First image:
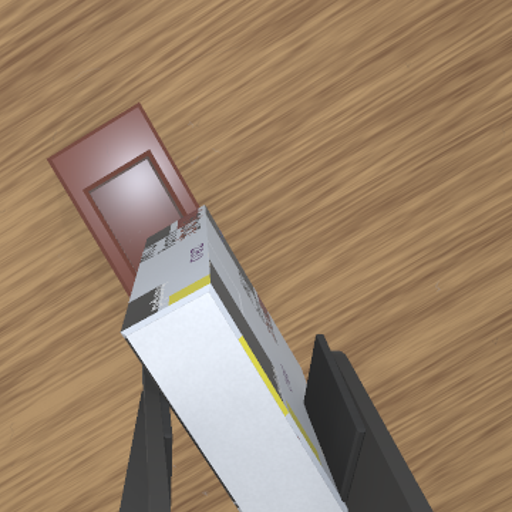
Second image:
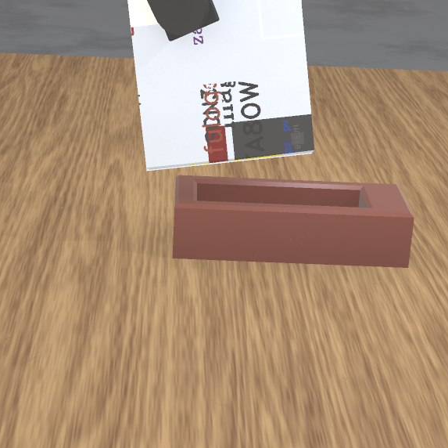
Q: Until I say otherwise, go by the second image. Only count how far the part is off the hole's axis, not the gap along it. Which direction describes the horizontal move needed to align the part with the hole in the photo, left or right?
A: Right

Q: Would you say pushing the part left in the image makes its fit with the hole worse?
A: Yes

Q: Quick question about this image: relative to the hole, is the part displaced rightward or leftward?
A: It's displaced leftward.

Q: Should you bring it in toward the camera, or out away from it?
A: Out away from it

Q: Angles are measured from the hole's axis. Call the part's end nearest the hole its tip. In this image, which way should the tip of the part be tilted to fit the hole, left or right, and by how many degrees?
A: Left, 9 degrees

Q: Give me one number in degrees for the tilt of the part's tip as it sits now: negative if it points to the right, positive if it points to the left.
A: -9°

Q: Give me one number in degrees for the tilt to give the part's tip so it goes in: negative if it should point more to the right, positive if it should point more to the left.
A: +9°

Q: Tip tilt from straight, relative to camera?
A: 12° toward the camera.
